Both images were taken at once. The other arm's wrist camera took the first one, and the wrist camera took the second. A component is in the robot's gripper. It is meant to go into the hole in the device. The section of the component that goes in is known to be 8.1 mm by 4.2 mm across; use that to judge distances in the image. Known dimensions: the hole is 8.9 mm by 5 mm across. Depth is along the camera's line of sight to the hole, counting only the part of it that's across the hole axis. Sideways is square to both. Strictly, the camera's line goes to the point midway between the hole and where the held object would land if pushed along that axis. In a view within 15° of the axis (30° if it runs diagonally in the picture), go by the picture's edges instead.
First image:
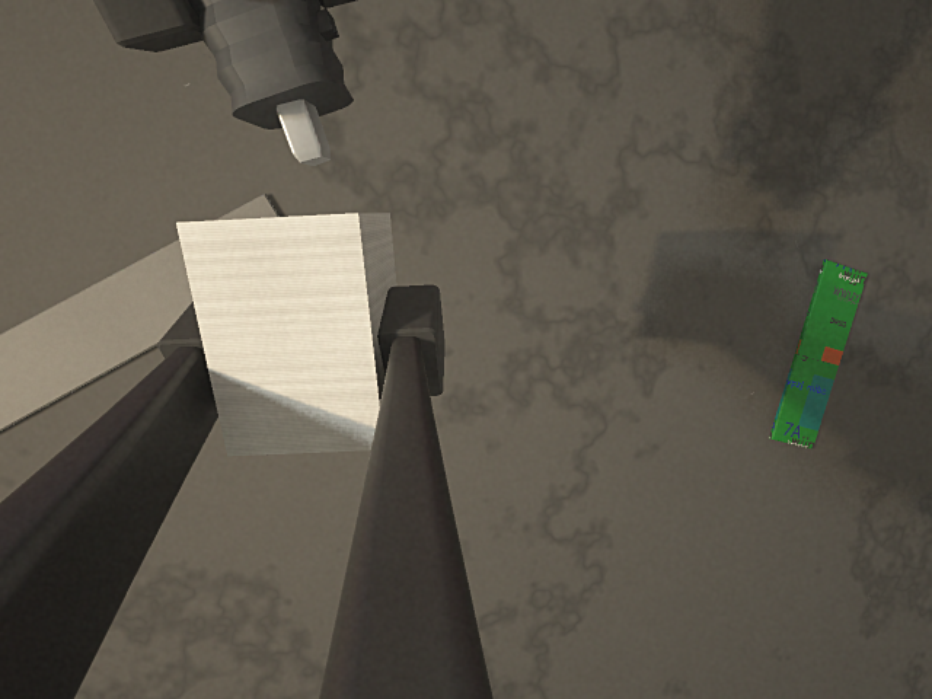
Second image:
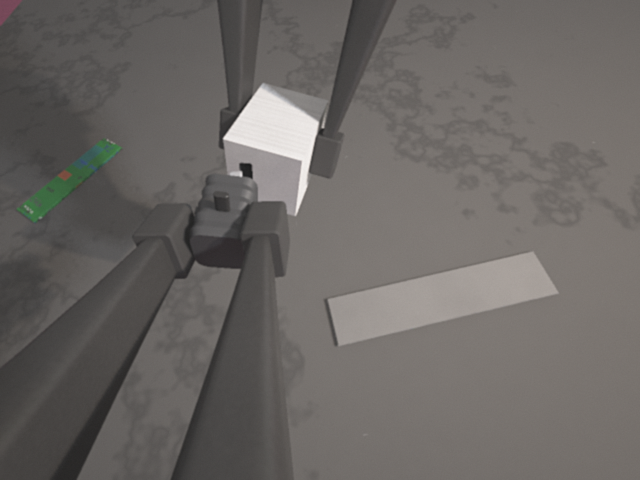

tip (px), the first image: (316, 161)
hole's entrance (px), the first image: (331, 215)
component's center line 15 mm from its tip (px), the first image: (279, 56)
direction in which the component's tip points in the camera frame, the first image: [0.28, 0.92, 0.28]
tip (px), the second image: (236, 178)
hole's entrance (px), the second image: (246, 171)
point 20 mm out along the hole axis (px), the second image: (222, 212)
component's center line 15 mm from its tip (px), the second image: (229, 212)
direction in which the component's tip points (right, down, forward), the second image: [0.00, -0.81, 0.59]
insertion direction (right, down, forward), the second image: [0.23, -0.77, 0.60]
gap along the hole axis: 8.1 mm
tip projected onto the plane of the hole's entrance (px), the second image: (245, 162)
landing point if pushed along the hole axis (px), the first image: (323, 215)
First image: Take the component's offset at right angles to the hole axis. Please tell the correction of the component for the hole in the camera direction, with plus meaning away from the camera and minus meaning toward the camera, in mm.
+3.9 mm
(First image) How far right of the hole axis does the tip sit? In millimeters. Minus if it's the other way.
-1.2
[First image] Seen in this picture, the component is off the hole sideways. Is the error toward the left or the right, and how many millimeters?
Toward the left, 1.2 mm
